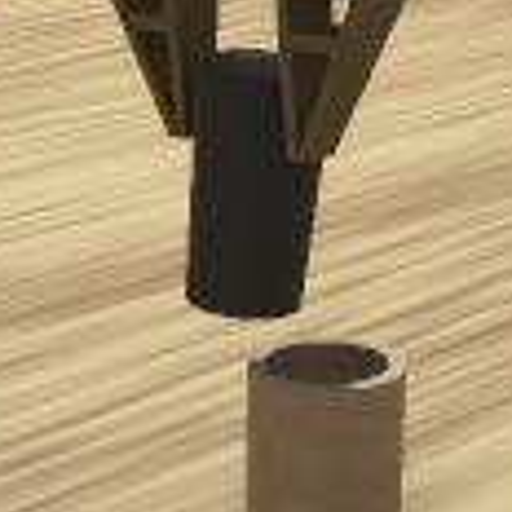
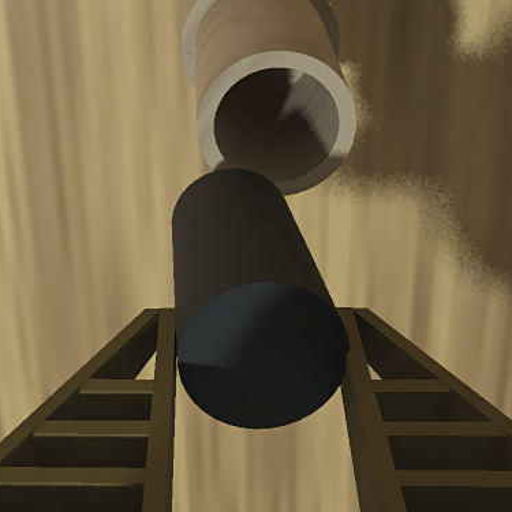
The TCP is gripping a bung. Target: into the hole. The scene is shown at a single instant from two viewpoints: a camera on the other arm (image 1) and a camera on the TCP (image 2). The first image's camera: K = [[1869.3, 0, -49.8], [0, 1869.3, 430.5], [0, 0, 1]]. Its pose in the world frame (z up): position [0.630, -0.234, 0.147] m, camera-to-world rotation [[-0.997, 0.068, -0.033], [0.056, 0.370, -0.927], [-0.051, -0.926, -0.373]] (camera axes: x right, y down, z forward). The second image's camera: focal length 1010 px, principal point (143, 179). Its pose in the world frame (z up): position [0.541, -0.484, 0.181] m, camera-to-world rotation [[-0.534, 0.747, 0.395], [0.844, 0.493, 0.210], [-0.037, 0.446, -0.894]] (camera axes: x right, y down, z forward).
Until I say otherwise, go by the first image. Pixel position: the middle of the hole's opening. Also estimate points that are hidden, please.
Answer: (326, 362)
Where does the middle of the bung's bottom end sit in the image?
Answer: (243, 300)
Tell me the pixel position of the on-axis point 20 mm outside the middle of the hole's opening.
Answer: (330, 204)
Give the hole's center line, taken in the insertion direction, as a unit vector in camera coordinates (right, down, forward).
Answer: [0.05, 0.93, 0.37]
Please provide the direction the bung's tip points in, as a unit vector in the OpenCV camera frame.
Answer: [-0.03, 0.92, 0.39]
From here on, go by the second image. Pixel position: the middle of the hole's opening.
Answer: (276, 126)
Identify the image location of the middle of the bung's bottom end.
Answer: (230, 222)
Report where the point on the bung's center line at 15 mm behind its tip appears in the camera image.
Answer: (245, 284)
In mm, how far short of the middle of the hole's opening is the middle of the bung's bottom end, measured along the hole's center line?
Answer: 8.6 mm
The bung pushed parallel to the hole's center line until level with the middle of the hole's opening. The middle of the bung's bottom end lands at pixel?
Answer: (227, 189)
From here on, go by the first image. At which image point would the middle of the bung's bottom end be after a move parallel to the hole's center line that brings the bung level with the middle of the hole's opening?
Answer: (242, 367)
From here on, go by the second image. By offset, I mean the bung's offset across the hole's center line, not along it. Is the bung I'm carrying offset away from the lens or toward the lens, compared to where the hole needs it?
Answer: It's offset away from the lens.
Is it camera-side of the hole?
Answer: No.
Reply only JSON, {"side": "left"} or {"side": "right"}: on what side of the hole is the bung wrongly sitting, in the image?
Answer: {"side": "left"}
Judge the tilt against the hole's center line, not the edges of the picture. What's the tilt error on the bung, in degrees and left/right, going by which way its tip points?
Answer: 4° left
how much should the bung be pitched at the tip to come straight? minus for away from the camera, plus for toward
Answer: +3°
